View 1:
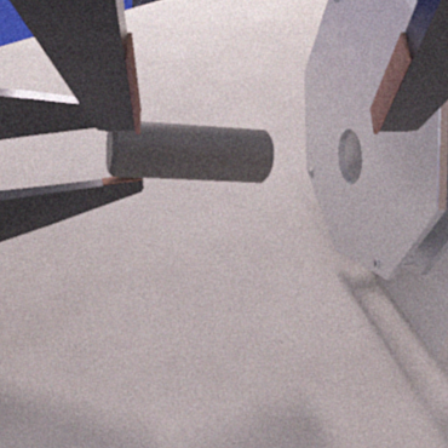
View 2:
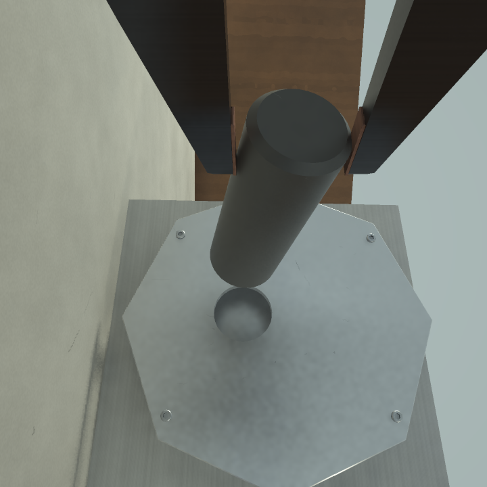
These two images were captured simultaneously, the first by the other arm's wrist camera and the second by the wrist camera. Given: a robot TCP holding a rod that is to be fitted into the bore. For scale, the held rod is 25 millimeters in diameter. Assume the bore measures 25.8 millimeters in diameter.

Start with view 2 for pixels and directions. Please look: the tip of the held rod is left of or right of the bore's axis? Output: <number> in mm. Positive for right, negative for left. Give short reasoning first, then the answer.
Tip at (242, 258), bore at (243, 312)
Gap along the axis ≈ 37.8 mm
Pushed straight in, it lands at (240, 292)
Its miss has a component of 4.5 px left
Scale that way ≈ 2.24 px/mm
Offset = 4.5 / 2.24 = 2.0 mm
=> -2.0

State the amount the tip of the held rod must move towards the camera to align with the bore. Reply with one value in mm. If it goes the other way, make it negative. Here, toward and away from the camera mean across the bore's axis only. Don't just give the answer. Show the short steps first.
View 2: tip at (242, 258), bore at (243, 312)
View 1: tip at (265, 156), bore at (349, 156)
Let g be the gap along the axis, d the offset away from view 2's camera, and s the offset to the right in view 2
s ≈ -2.0 mm
In view 2 it looks 19.8 mm out along the axis: 0.29 g + 0.96 d + 0.02 s = 19.8
In view 1 it looks 37.9 mm out along the axis: 0.91 g + 0.35 d - 0.24 s = 37.9
Solving: g = 37.5 mm, d = 9.3 mm
=> 9.3

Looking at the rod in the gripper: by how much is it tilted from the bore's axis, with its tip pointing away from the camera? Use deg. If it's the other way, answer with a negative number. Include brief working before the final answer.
Tip at (242, 258)
50 mm back along its center line: (276, 182)
If it were straight, that would be at (248, 181)
The difference has a component of 2.4 px away from the camera
At about 3.1 px/mm, that's 2.4 / 3.1 = 0.8 mm
Its tail end leans asin(0.8 / 50) = 1° that way, so its tip points towards the camera
=> -1

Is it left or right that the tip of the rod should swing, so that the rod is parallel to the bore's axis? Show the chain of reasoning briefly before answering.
Tip at (242, 258)
50 mm back along its center line: (276, 182)
If it were straight, that would be at (248, 181)
The difference has a component of 28.2 px right
At about 3.73 px/mm, that's 28.2 / 3.73 = 7.6 mm
Its tail end leans asin(7.6 / 50) = 9° that way, so its tip points left
=> right
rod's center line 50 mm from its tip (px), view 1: (160, 150)
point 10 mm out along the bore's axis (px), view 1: (329, 158)
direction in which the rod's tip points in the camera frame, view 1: [0.96, 0.02, 0.27]
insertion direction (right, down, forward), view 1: [0.98, -0.11, 0.18]
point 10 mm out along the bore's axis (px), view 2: (243, 305)
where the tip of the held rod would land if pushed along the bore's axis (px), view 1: (341, 150)
